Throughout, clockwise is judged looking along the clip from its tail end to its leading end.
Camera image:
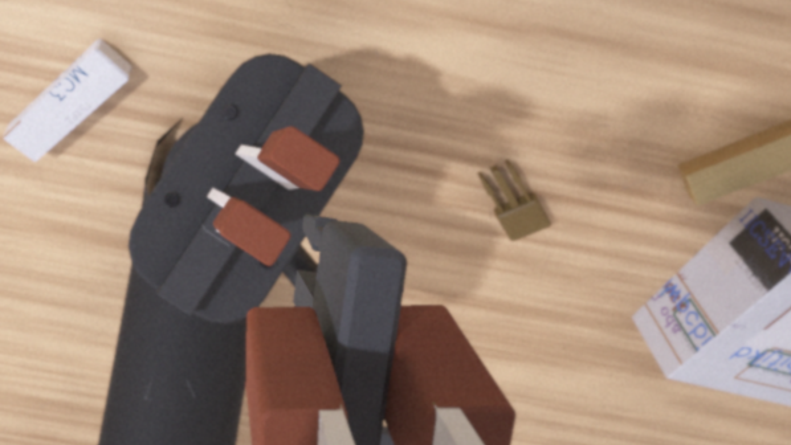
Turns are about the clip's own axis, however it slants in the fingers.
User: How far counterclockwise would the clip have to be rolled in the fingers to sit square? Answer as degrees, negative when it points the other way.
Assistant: 7
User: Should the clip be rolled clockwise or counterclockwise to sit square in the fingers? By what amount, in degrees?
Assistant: 7° counterclockwise
